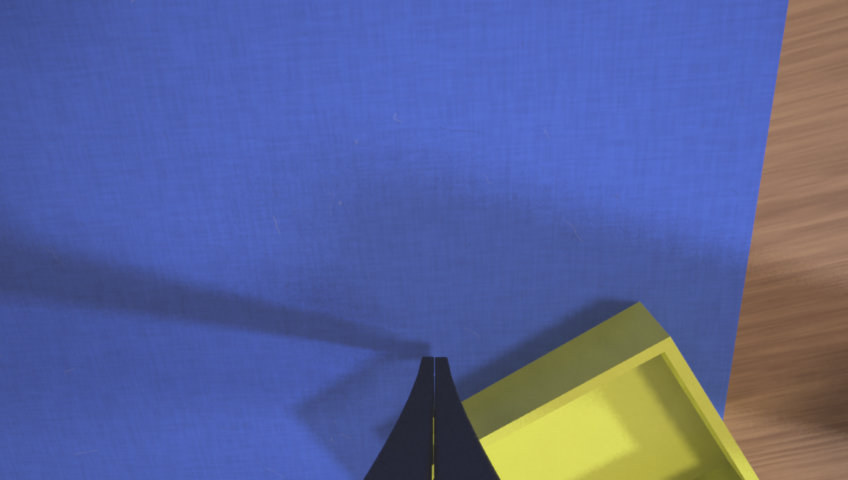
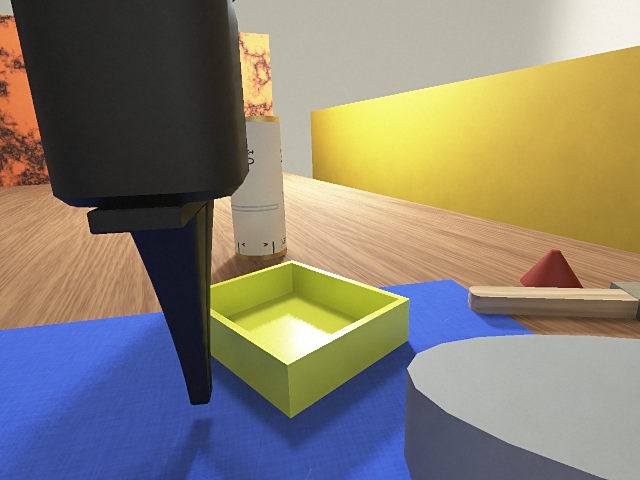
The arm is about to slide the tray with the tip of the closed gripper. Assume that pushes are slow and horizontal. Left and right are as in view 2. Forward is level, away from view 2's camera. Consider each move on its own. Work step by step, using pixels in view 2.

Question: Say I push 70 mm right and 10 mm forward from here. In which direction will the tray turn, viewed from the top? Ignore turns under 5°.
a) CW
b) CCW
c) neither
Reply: Center of mass: (292, 323)
Path: (202, 398) to (365, 379)
Looking along the push, its line passes 59 mm right of the center of mass.
Pushing on the right turns it counterclockwise.
Answer: b

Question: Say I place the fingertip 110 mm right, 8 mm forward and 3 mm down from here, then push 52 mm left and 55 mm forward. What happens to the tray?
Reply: Center of mass: (292, 323)
Path: (455, 385) to (333, 328)
Looking along the push, its line passes 17 mm right of the center of mass.
Pushing on the right turns it counterclockwise.
Answer: It slides, and turns counterclockwise by about 15° (seen from above).

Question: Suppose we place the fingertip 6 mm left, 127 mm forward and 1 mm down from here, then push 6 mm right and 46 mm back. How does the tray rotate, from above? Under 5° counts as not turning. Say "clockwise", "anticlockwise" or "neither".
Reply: Center of mass: (292, 323)
Path: (246, 285) to (241, 312)
Looking along the push, its line passes 31 mm right of the center of mass.
Pushing on the right turns it counterclockwise.
Answer: anticlockwise

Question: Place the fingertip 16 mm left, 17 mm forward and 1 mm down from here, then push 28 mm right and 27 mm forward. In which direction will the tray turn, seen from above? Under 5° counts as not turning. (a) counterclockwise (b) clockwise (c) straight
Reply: Center of mass: (292, 323)
Path: (179, 377) to (249, 344)
The line of the push goes through the center of mass.
That leaves almost no lever to turn it.
Answer: c

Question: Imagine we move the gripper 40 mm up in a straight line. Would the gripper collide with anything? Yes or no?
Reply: Path of the gripper's tip: (202, 398) to (190, 312)
Height above the table: 9 mm to 49 mm
Nothing is in the way.
Answer: No

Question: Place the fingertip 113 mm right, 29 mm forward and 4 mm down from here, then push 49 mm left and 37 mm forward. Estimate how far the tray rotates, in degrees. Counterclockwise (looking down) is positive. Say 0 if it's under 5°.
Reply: Center of mass: (292, 323)
Path: (446, 361) to (343, 327)
Looking along the push, its line passes 20 mm right of the center of mass.
Pushing on the right turns it counterclockwise.
Answer: 15

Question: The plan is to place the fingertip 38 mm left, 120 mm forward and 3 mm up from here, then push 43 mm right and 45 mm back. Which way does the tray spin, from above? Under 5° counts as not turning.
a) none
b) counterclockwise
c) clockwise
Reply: Center of mass: (292, 323)
Path: (200, 285) to (247, 311)
Looking along the push, its line passes 13 mm right of the center of mass.
Pushing on the right turns it counterclockwise.
Answer: b
